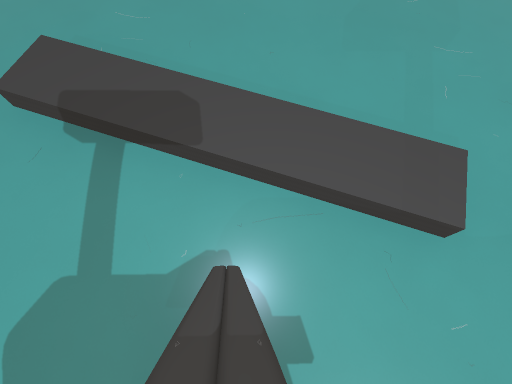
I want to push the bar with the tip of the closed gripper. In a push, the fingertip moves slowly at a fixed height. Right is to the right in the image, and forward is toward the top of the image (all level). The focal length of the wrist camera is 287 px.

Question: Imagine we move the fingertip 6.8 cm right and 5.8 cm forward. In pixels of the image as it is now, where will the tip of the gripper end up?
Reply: (359, 159)

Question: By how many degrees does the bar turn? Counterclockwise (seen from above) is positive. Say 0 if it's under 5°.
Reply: 11
